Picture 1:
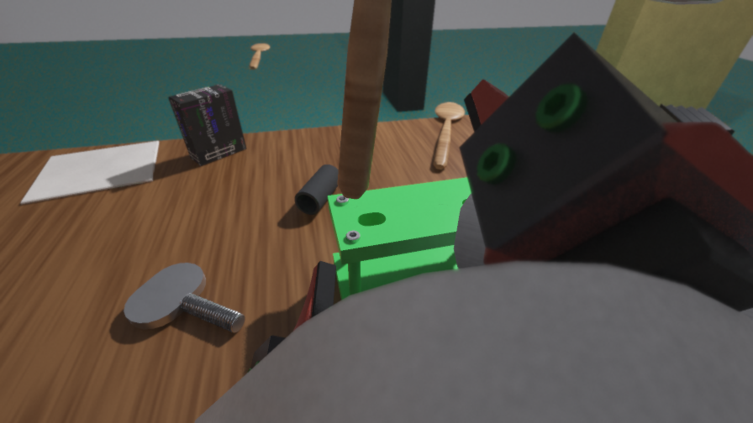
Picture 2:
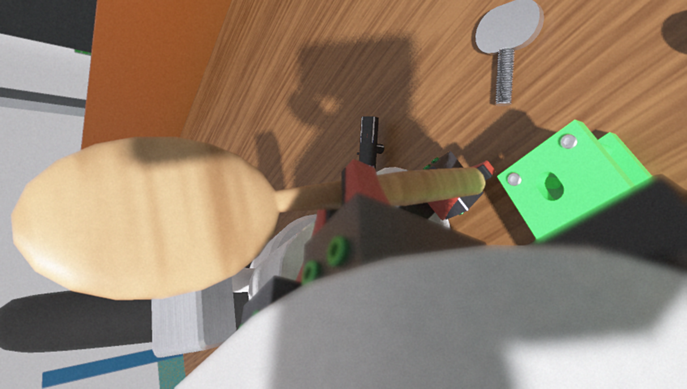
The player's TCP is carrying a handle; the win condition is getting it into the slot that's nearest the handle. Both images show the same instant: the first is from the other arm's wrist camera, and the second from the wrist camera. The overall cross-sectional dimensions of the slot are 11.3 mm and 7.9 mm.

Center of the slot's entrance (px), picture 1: (371, 219)
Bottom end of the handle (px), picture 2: (479, 180)
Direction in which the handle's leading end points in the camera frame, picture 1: [-0.13, 0.80, 0.59]
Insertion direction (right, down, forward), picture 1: [-0.02, 0.78, 0.62]
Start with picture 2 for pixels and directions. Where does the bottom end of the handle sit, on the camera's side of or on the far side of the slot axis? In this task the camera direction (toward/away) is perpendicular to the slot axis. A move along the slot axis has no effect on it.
Far side
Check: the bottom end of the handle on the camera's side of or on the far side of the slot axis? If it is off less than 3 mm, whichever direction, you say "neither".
Far side
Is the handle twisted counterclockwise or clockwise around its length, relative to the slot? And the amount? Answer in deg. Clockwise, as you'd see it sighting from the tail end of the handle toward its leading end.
Clockwise, 18 deg
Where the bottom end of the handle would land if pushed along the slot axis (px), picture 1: (353, 243)
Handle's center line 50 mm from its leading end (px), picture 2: (388, 189)
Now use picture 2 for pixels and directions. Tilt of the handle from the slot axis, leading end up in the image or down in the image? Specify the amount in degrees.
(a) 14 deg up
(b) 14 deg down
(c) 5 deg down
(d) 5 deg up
d
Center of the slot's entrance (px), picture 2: (549, 186)
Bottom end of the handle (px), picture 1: (351, 195)
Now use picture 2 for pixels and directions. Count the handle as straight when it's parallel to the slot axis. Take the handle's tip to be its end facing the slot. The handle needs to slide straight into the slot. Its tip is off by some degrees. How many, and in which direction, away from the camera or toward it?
5 degrees, away from the camera.
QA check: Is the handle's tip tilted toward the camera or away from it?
The tip is tilted 5° away from the camera.
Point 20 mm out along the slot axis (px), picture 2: (522, 184)
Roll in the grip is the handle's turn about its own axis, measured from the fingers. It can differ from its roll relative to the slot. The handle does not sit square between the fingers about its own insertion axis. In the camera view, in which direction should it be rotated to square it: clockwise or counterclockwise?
Counterclockwise
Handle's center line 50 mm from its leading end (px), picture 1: (370, 20)
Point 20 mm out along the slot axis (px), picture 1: (372, 175)
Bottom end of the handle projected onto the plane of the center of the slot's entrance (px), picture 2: (509, 182)
